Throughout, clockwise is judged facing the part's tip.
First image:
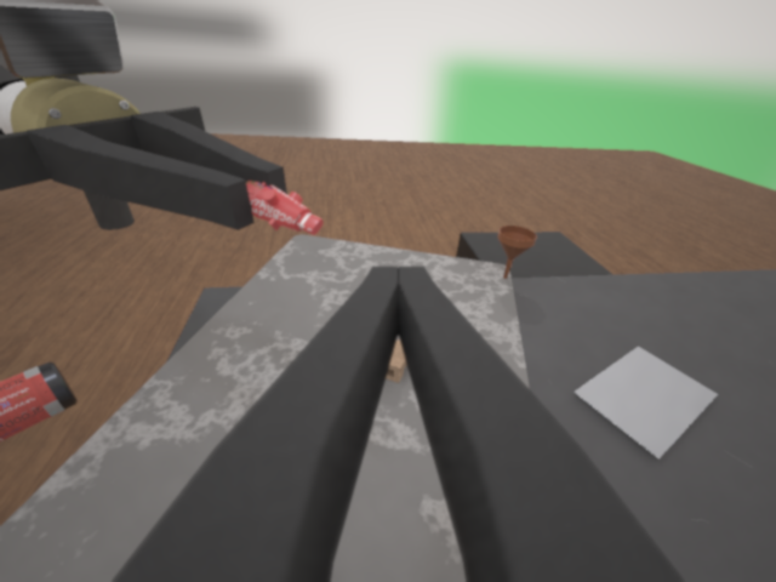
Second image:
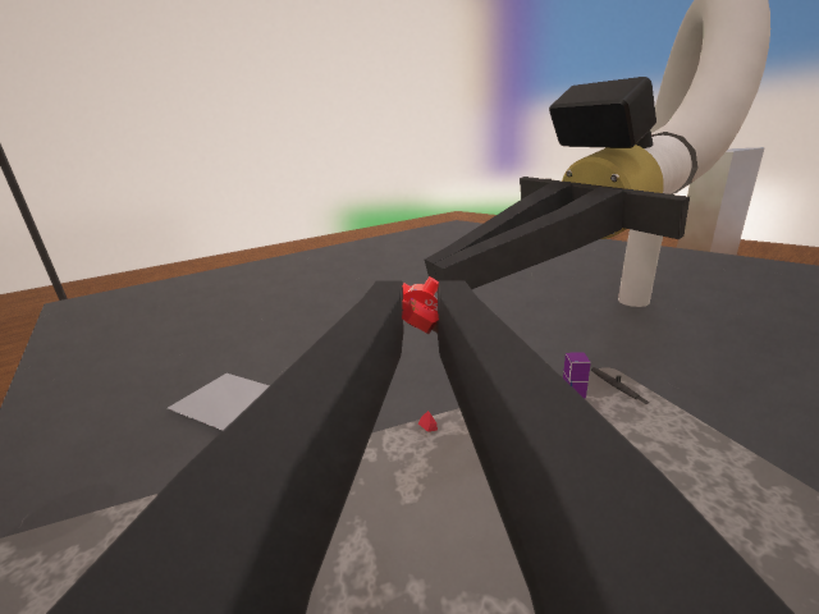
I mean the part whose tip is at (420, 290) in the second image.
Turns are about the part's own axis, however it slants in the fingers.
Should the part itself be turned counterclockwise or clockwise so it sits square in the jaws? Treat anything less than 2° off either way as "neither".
clockwise
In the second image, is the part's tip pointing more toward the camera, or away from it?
away
